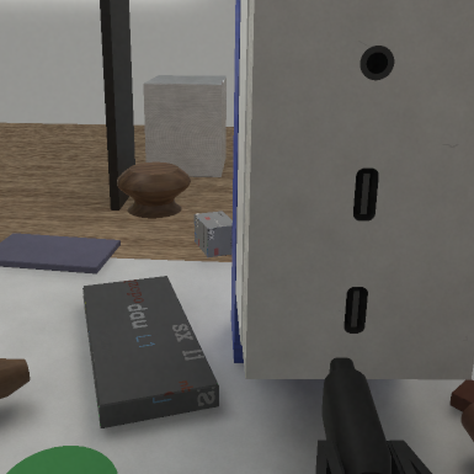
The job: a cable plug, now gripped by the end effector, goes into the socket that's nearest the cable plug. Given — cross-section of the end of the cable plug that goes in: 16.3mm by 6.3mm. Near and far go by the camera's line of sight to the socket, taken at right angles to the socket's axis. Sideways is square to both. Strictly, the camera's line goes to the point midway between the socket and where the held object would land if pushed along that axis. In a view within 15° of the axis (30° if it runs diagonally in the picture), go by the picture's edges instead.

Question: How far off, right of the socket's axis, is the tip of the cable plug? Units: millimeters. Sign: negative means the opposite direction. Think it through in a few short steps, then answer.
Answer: Leading end at (340, 382), socket at (355, 310)
Gap along the axis ≈ 27.6 mm
Pushed straight in, it lands at (321, 329)
Its miss has a component of 39.2 px left
Scale that way ≈ 3.11 px/mm
Offset = 39.2 / 3.11 = 12.6 mm
Answer: -12.6
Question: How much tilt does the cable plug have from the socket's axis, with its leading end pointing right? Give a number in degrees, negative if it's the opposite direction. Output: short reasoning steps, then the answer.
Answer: Leading end at (340, 382)
30 mm back along its center line: (361, 467)
If it were straight, that would be at (369, 464)
The difference has a component of 8.6 px left
At about 4.42 px/mm, that's 8.6 / 4.42 = 1.9 mm
Its tail end leans asin(1.9 / 30) = 4° that way, so its leading end points right
Answer: +4
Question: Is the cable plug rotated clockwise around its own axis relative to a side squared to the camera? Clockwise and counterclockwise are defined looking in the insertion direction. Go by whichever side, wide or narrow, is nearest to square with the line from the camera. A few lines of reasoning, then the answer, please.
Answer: Across its leading end, its midline runs from (328, 381) to (351, 382)
Square to the camera, that would run from (328, 384) to (351, 379)
So it's rolled about 16° clockwise
Answer: Yes
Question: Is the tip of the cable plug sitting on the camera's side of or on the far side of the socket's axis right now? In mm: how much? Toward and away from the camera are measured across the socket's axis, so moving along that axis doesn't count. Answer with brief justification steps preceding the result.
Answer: Leading end at (340, 382), socket at (355, 310)
Gap along the axis ≈ 27.6 mm
Pushed straight in, it lands at (321, 329)
Its miss has a component of 5.0 px away from the camera
Scale that way ≈ 2.72 px/mm
Offset = 5.0 / 2.72 = 1.8 mm
Answer: Far side, 1.8 mm
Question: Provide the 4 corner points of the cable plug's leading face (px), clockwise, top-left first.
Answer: (330, 356), (353, 357), (349, 406), (326, 405)
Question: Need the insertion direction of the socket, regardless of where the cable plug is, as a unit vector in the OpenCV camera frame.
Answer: [0.00, -0.29, 0.96]
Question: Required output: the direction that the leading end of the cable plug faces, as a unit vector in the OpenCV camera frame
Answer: [0.06, -0.31, 0.95]
